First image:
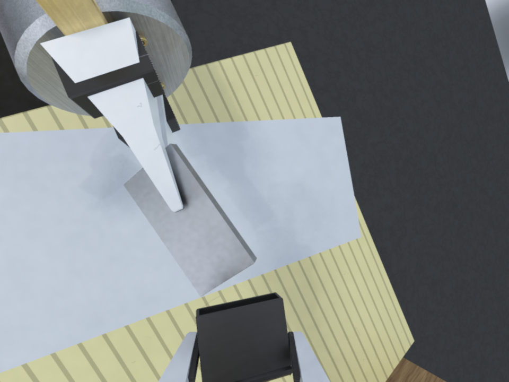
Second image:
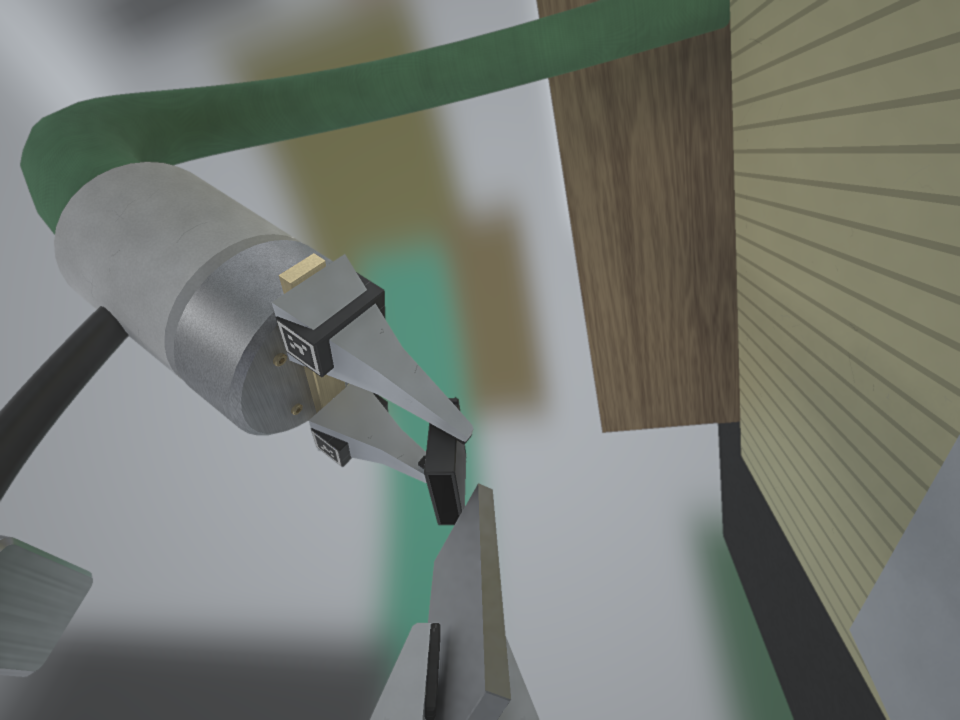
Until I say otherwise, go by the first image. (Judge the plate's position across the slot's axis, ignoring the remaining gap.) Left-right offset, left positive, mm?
3.4 mm
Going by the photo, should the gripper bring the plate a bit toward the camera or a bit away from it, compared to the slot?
A bit toward the camera, 6.0 mm.
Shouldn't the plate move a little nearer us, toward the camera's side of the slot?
Yes
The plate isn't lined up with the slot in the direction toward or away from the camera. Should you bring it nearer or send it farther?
Nearer
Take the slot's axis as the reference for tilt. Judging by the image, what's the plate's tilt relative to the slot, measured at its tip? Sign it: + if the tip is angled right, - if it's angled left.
28.3°
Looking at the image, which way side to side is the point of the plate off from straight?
Right
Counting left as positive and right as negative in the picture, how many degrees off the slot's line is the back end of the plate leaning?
28.3°
